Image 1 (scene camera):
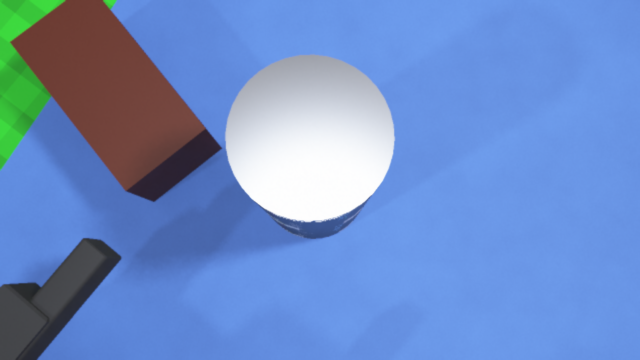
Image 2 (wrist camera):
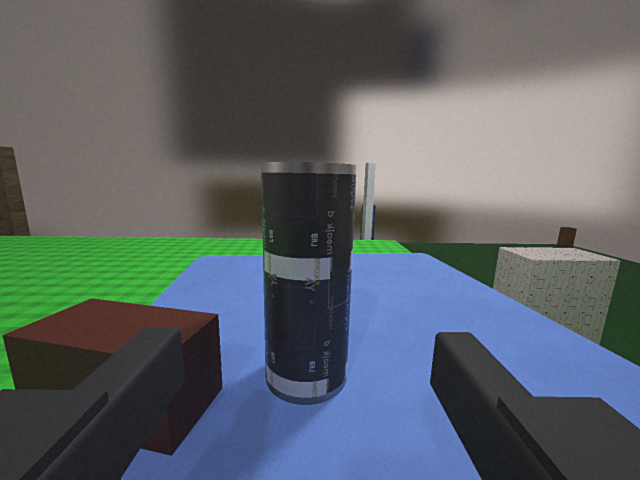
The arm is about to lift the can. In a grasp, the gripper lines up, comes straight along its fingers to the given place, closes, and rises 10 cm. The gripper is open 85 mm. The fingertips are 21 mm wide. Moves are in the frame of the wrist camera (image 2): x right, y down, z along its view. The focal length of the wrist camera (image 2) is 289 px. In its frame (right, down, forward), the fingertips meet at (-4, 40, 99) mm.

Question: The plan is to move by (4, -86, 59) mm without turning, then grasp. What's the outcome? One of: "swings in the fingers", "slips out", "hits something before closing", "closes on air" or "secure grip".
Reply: secure grip

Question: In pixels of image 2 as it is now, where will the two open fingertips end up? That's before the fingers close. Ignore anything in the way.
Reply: (242, 154) and (398, 158)

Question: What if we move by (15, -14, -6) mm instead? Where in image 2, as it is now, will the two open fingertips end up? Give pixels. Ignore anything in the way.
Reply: (220, 319) and (485, 324)

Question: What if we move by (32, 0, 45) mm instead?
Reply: (291, 319) and (461, 322)

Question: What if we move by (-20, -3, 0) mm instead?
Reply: (125, 346) and (374, 350)

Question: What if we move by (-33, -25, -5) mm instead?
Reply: (75, 283) and (337, 288)

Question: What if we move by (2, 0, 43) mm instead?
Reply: (229, 320) and (403, 323)

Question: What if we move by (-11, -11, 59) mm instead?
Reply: (213, 292) and (369, 295)

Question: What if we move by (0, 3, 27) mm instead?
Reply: (212, 336) and (407, 340)

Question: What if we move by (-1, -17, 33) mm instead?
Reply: (216, 289) and (401, 292)
